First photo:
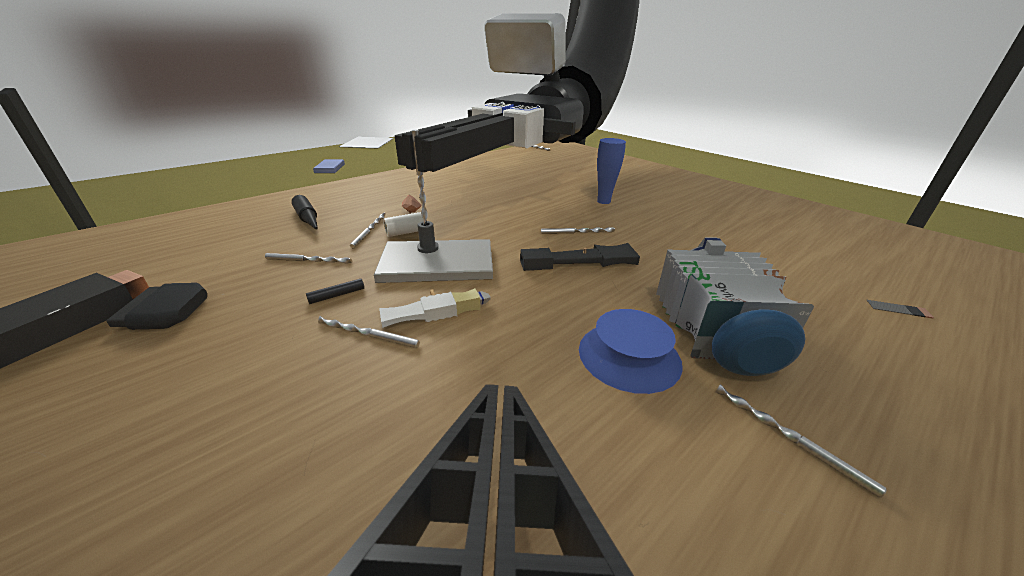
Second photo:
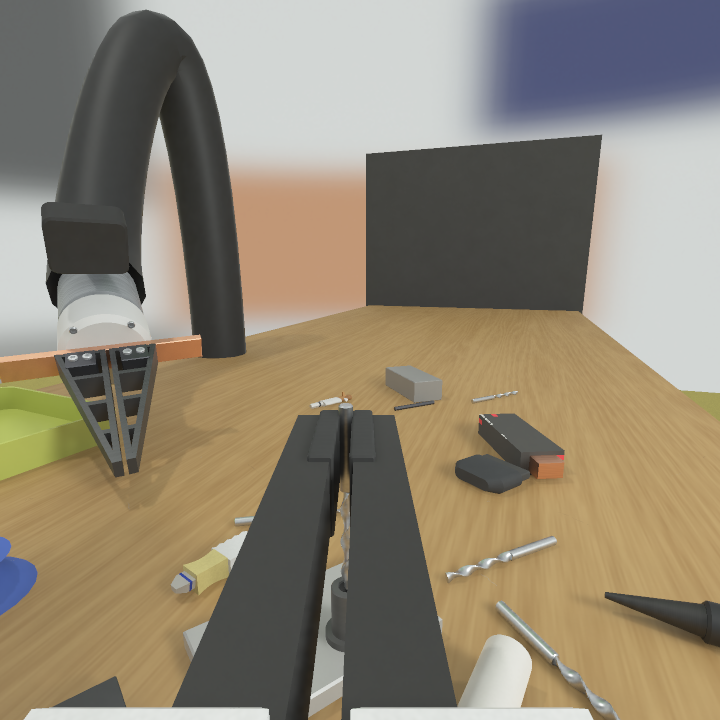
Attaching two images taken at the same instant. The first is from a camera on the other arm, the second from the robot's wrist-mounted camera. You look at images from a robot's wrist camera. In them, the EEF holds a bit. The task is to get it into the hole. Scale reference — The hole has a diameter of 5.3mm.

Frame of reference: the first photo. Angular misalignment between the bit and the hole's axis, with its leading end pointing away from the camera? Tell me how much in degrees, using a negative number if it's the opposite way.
0
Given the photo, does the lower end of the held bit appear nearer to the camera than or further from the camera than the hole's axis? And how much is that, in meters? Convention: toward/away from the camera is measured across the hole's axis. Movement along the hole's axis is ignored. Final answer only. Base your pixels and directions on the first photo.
0.0000 m
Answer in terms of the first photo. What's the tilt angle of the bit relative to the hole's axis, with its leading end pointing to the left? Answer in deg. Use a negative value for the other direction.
0
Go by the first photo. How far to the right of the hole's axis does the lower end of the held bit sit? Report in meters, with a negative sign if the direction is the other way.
0.0000
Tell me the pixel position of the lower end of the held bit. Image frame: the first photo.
(425, 223)
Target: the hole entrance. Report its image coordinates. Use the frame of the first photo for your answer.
(425, 223)
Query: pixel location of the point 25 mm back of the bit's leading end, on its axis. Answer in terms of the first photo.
(421, 187)
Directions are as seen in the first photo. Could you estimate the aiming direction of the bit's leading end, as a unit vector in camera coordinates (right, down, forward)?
[-0.02, 0.85, 0.53]
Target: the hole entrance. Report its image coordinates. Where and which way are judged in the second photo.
(347, 585)
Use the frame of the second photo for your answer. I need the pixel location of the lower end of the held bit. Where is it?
(347, 585)
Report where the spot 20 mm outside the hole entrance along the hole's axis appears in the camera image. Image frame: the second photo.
(346, 529)
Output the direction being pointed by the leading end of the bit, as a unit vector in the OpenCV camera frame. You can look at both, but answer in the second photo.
[0.00, 0.97, 0.23]
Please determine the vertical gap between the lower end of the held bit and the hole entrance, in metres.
0.0001 m
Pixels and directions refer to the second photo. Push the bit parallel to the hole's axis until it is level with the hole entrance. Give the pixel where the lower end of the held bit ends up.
(347, 585)
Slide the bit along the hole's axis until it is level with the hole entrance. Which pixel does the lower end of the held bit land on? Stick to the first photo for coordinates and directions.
(425, 223)
